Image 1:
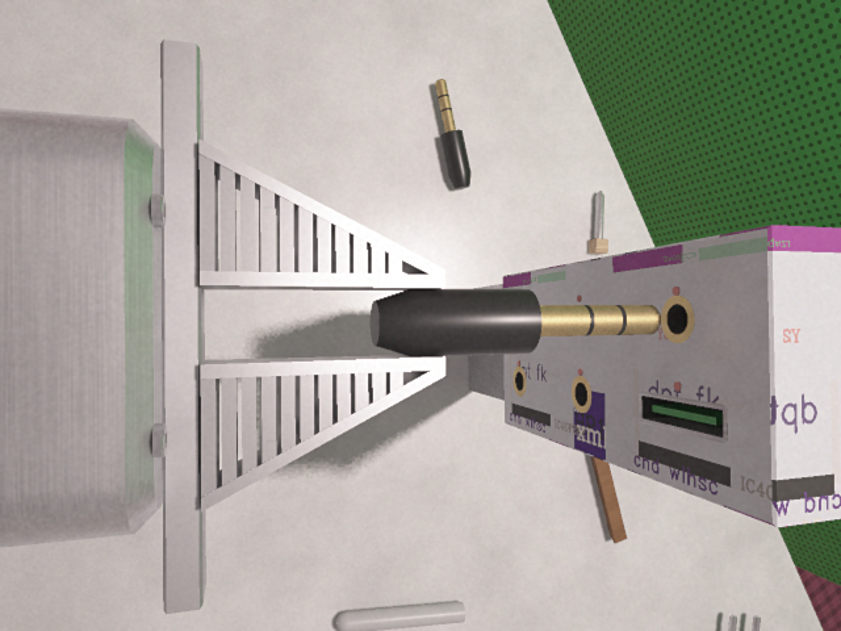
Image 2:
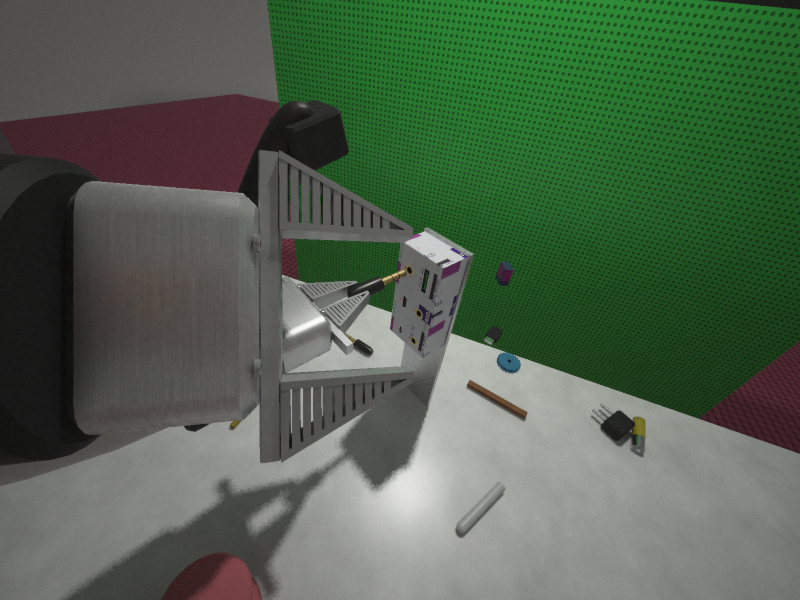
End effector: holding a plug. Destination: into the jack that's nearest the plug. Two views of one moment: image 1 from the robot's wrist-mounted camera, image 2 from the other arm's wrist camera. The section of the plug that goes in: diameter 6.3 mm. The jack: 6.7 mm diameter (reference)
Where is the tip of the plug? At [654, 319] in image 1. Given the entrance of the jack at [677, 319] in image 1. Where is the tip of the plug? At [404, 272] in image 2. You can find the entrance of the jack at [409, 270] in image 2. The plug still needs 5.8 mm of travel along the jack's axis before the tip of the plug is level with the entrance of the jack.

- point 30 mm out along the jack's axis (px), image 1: [552, 320]
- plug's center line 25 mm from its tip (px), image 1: [549, 320]
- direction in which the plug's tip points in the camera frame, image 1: [0.96, -0.01, 0.28]
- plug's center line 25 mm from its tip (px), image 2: [384, 281]
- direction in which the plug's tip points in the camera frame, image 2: [0.74, -0.37, 0.56]
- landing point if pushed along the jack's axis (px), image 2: [409, 270]
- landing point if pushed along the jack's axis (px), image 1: [677, 319]
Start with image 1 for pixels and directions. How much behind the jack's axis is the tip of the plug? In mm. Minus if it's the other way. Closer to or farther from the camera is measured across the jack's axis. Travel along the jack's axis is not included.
0.0
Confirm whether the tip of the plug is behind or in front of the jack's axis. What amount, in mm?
0.0 mm
